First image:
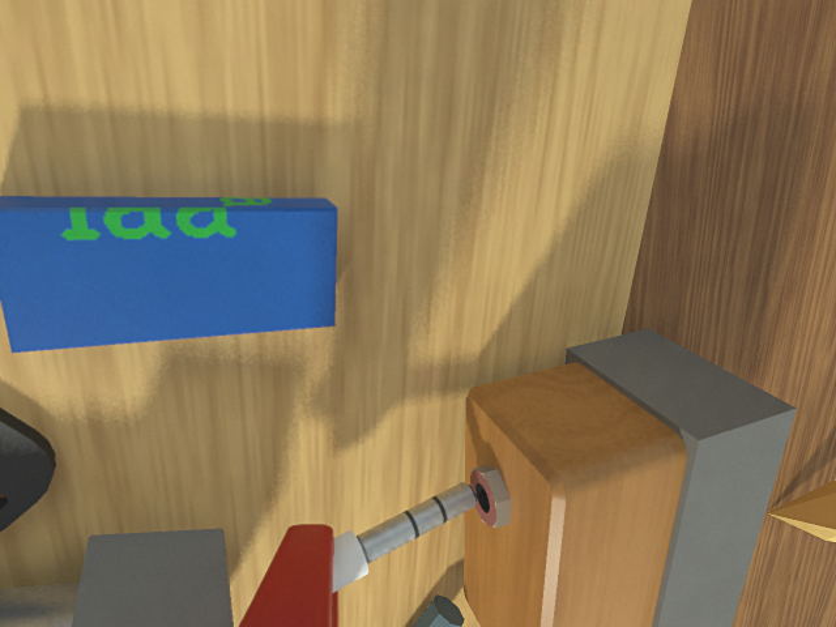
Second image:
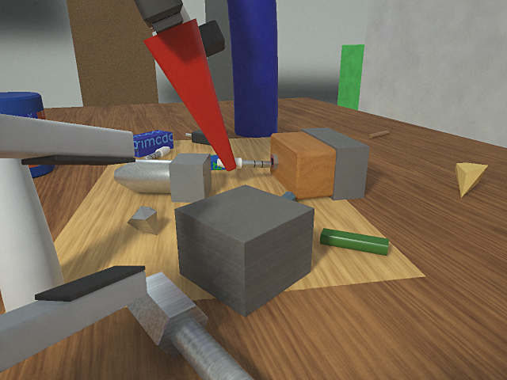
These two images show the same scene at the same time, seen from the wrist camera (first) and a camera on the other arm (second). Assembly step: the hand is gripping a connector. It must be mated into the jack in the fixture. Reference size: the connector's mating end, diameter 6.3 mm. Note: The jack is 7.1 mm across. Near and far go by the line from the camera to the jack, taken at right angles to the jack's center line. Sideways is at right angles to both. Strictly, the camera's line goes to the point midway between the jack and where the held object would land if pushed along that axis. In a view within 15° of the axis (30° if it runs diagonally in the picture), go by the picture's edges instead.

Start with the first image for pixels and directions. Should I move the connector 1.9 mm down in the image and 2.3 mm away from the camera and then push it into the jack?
No. That move goes the wrong way. Swing the connector's tail end 9° up in the image and 2° away from the camera, pivoting on its tip. Move the connector 1.9 mm down in the image and 2.3 mm towards the camera. Then slide it straight in.
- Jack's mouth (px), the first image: (482, 497)
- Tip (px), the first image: (471, 492)
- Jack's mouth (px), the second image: (272, 161)
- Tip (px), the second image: (270, 164)
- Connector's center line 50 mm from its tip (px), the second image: (218, 162)
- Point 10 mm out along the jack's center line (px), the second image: (262, 162)
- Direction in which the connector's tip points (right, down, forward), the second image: [0.93, 0.02, 0.36]
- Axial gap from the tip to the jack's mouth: 1.5 mm
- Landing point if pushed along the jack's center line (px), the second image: (272, 164)
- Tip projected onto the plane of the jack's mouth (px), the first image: (476, 490)
